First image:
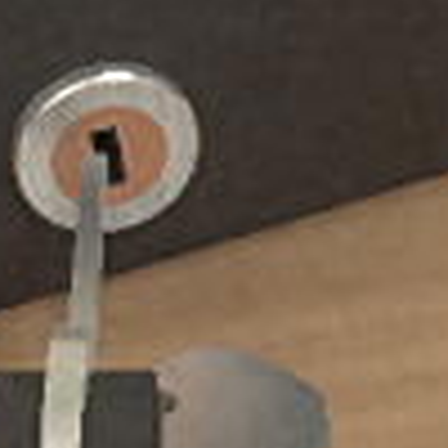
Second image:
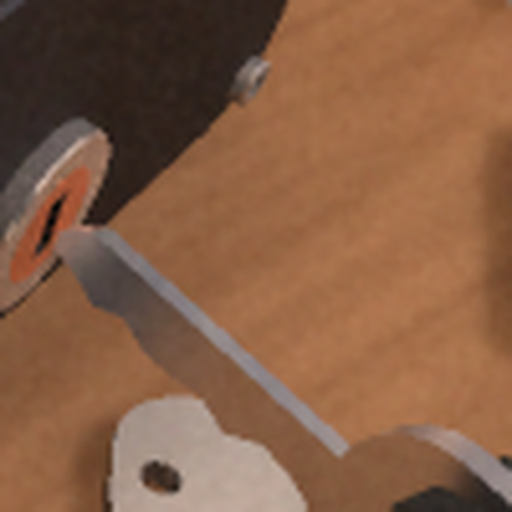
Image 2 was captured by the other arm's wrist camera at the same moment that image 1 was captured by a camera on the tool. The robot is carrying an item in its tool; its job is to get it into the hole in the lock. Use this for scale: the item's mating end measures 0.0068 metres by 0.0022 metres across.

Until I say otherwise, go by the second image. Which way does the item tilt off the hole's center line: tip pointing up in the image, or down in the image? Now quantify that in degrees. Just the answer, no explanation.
Up, 11°
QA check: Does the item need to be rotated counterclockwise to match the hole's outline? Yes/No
Yes
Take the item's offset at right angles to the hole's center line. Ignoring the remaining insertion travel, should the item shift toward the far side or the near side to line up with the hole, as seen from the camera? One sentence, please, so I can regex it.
It should shift toward the far side.
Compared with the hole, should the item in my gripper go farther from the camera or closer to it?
It should go farther from the camera.
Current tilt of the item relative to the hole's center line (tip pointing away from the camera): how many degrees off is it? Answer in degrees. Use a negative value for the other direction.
+11
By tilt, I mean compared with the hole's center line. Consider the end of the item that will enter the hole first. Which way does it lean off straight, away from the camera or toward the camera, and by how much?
Away from the camera, 11°
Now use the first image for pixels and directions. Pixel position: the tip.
x=96, y=164
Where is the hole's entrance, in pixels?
x=109, y=157
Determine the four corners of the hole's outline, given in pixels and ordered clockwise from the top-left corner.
x=89, y=133, x=115, y=125, x=128, y=181, x=103, y=188
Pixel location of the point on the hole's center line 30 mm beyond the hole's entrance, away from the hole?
x=179, y=329
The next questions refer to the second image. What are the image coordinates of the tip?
x=64, y=236
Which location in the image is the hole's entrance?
x=49, y=225
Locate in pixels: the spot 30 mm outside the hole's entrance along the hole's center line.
x=339, y=400
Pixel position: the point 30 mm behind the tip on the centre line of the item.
x=303, y=458
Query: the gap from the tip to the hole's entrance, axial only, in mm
2.3 mm
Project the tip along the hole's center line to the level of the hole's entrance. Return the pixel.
x=43, y=224
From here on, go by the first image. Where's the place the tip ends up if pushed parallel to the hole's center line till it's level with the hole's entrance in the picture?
x=91, y=152
